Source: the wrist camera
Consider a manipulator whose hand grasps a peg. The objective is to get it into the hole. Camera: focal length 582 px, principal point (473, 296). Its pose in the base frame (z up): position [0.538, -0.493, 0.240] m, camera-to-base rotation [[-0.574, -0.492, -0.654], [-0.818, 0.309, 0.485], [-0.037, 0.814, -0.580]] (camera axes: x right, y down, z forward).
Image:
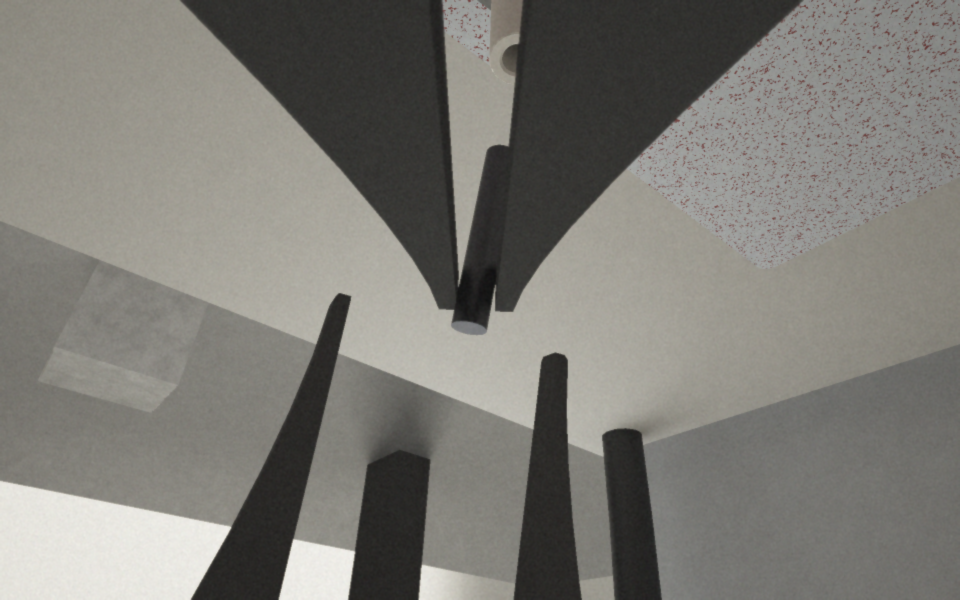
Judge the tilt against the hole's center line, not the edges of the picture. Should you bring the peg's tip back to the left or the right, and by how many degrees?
The left, 9°

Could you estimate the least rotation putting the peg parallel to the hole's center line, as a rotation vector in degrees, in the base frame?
[13, 5, 0]

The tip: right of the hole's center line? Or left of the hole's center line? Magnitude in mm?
left, 5.0 mm

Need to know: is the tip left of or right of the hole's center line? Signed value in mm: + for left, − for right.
5.0

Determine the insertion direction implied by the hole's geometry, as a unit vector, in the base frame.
[0.00, 0.00, -1.00]

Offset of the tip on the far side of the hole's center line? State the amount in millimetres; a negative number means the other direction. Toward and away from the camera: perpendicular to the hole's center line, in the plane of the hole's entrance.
1.9

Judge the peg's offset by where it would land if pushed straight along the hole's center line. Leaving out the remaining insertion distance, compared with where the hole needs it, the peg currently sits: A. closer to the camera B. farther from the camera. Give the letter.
B

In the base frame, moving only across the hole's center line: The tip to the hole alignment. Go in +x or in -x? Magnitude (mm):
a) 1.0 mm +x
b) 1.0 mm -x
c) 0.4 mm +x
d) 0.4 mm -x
b

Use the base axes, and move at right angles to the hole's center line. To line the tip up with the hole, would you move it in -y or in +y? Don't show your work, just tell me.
-y

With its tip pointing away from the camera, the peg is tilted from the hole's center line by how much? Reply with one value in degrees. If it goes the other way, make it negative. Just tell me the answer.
-12

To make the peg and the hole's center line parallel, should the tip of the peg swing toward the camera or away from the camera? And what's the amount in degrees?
away, 12°
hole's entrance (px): (518, 60)
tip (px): (501, 155)
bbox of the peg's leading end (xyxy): [486, 144, 517, 165]
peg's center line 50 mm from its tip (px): (472, 311)
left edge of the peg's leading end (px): (486, 153)
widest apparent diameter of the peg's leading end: 32 px
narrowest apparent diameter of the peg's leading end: 20 px
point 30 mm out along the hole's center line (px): (518, 117)
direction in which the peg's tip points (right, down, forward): [0.17, -0.90, 0.39]
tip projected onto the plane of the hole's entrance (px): (503, 65)
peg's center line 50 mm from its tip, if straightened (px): (500, 294)
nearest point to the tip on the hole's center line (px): (519, 149)
